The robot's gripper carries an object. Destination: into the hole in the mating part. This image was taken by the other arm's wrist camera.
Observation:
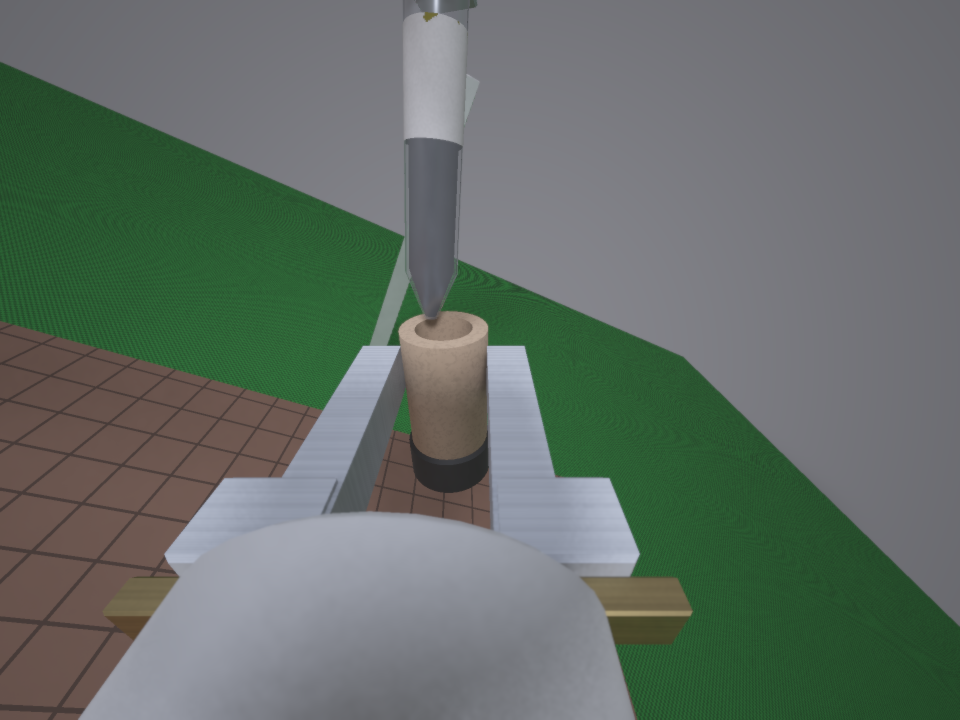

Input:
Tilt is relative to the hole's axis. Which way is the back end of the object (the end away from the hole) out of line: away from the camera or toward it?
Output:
Away from the camera
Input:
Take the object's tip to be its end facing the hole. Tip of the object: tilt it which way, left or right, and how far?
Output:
5° to the right
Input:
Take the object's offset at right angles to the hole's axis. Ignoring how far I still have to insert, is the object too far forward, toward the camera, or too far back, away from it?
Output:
It's too far back.
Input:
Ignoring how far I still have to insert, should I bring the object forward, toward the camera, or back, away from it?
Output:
I should bring it forward.
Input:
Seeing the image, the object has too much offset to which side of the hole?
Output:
The left
